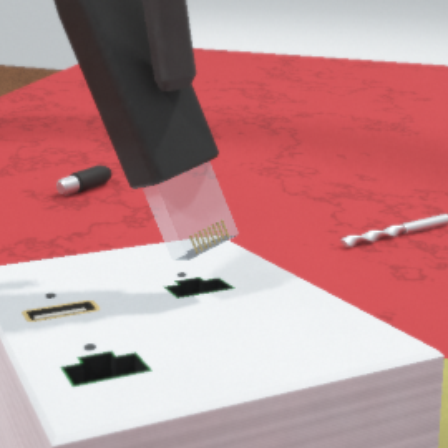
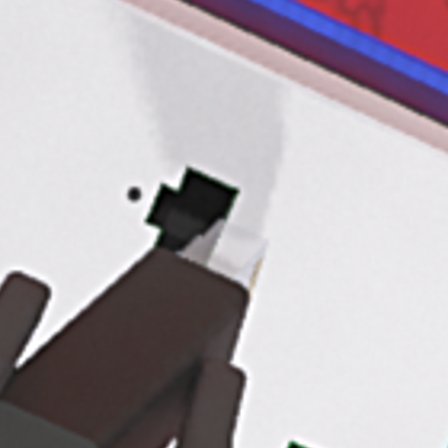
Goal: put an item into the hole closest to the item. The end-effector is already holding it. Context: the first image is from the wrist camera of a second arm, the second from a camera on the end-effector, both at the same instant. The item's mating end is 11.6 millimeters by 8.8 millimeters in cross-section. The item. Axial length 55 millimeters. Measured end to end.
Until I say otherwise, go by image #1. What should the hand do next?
Tilt the item's tail end 21° right and 5° toward the camera, pivoting on its tip. Twist it 6° clockwise, as seen from its tail end. Move the item 0.1 cm left and 0.7 cm away from the camera. Then push it straight in.
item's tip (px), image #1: (205, 247)
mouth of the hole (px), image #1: (198, 287)
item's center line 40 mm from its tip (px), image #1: (122, 44)
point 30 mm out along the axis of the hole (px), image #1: (195, 136)
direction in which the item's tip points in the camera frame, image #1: [0.38, 0.92, 0.12]
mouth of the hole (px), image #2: (194, 221)
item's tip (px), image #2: (234, 269)
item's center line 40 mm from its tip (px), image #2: (98, 407)
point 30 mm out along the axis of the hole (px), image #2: (178, 270)
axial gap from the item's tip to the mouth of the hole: 1.0 cm
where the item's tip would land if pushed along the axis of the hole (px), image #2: (237, 252)
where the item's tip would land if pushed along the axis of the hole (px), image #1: (206, 299)
